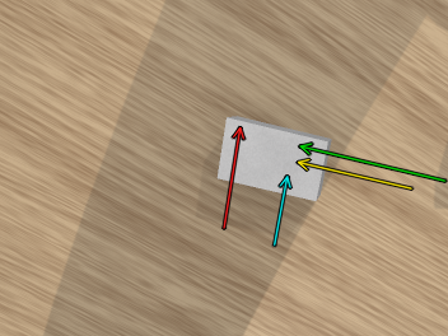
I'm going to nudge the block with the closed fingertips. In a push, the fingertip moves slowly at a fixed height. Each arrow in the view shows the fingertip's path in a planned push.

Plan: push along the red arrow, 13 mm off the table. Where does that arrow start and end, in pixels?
From (224, 228) to (240, 127)

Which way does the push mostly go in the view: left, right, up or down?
up

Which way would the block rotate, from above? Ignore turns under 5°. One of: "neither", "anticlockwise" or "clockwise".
clockwise
